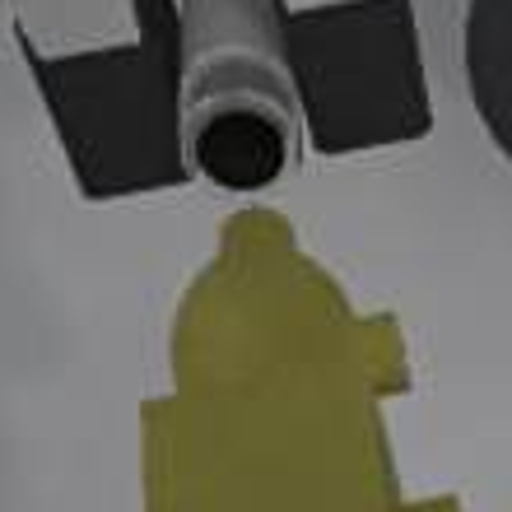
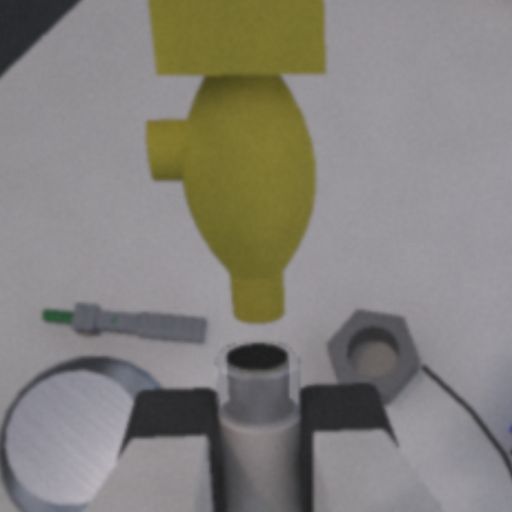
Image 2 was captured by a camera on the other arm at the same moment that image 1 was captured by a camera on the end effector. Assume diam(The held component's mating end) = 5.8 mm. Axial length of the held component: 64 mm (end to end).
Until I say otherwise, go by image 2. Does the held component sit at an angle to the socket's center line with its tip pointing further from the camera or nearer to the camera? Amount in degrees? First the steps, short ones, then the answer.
Tip at (259, 314)
20 mm back along its center line: (245, 118)
If it were straight, that would be at (251, 119)
The difference has a component of 0.3 px further from the camera
At about 1.97 px/mm, that's 0.3 / 1.97 = 0.2 mm
Its tail end leans asin(0.2 / 20) = 1° that way, so its tip points nearer to the camera
=> nearer, 1°
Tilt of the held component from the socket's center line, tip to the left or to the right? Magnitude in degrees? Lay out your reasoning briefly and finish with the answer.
Tip at (259, 314)
20 mm back along its center line: (245, 118)
If it were straight, that would be at (251, 119)
The difference has a component of 5.9 px to the left
At about 10.48 px/mm, that's 5.9 / 10.48 = 0.6 mm
Its tail end leans asin(0.6 / 20) = 2° that way, so its tip points to the right
=> right, 2°
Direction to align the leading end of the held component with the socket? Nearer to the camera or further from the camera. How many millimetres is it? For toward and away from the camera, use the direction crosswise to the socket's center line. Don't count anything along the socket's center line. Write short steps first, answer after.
Image 2: tip at (259, 314), socket at (257, 356)
Image 1: tip at (257, 237), socket at (241, 151)
Let g be the gap along the axis, d the offset away from image 2's camera, and s the offset to the right in image 2
s ≈ 0.4 mm
In image 2 it looks 4.6 mm out along the axis: 0.9 g + 0.44 d = 4.6
In image 1 it looks 6.2 mm out along the axis: 0.5 g + 0.84 d + 0.2 s = 6.2
Solving: g = 2.2 mm, d = 6.0 mm
=> nearer, 6.0 mm
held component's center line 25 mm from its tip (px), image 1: (276, 452)
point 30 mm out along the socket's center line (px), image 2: (244, 32)
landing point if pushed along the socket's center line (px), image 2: (260, 333)
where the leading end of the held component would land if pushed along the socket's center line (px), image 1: (256, 221)
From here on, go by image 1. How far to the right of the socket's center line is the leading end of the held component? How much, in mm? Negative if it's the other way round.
+1.0
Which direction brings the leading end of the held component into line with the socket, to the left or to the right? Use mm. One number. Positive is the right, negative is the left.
-1.0
